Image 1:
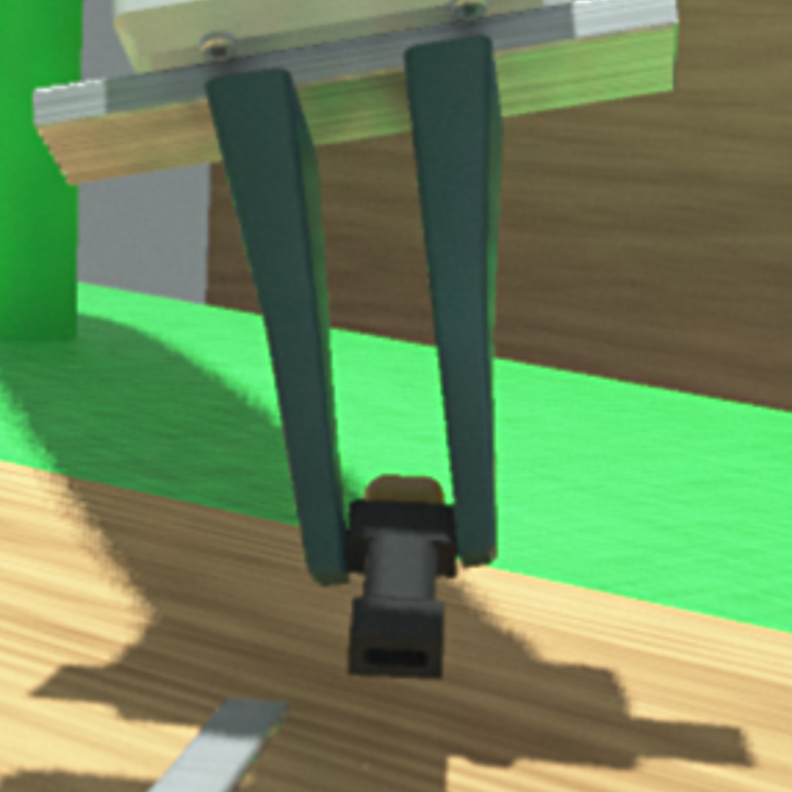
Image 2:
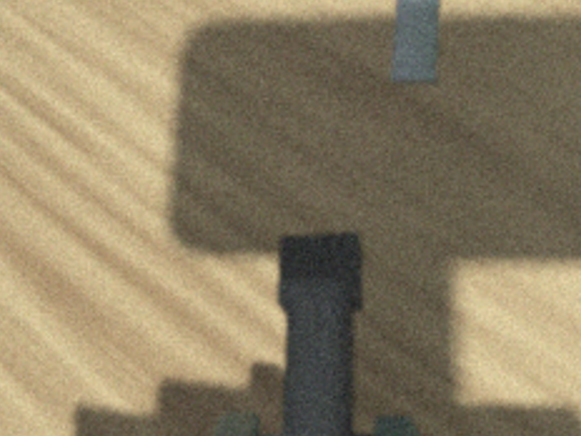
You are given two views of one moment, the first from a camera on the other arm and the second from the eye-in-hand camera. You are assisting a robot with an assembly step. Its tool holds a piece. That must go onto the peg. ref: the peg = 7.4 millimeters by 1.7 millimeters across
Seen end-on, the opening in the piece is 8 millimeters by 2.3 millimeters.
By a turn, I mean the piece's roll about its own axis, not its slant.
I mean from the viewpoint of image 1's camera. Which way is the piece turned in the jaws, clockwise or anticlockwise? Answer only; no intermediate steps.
clockwise

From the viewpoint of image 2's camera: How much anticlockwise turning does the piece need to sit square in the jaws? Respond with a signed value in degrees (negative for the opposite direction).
-11

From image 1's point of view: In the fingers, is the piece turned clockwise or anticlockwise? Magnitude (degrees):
clockwise, 11°
